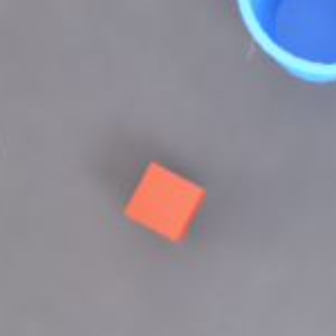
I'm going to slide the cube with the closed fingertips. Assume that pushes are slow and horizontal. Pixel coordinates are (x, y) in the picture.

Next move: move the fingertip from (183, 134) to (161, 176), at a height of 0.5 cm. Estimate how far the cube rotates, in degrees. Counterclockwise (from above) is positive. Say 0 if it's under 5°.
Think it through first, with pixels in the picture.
In the picture, it goes mostly down.
The center of mass is at (166, 202).
The push's line passes left of the center of mass.
Pushing down, left of the center of mass, turns it counterclockwise.
Answer: 13
